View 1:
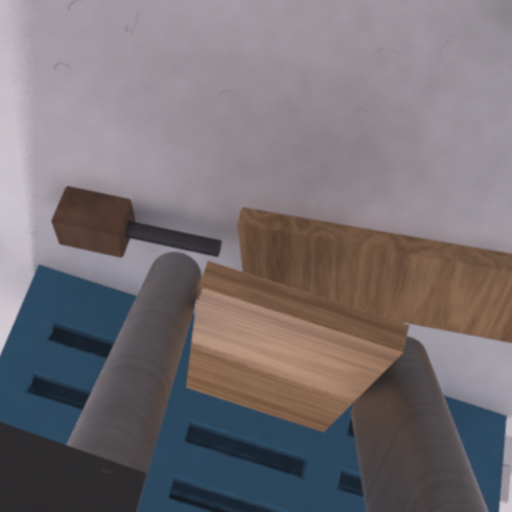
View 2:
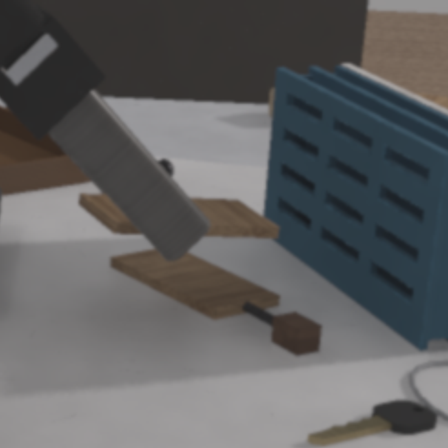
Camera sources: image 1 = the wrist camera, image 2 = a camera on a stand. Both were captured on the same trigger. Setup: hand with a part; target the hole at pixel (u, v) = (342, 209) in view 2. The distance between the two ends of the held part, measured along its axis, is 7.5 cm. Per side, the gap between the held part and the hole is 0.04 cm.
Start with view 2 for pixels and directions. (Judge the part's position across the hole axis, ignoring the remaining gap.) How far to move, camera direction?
7.2 mm away from the camera.
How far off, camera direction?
7.2 mm too close to the camera.
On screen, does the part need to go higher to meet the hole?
Yes
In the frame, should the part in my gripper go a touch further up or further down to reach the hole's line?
up
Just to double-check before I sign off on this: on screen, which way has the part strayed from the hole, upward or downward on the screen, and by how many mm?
Downward, 1.8 mm
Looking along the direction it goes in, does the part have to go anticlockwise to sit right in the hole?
Yes
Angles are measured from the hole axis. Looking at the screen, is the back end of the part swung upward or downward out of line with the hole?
upward
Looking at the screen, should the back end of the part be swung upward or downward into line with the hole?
downward
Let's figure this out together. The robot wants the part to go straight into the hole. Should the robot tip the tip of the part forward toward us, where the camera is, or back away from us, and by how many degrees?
Forward toward us, 8 degrees.
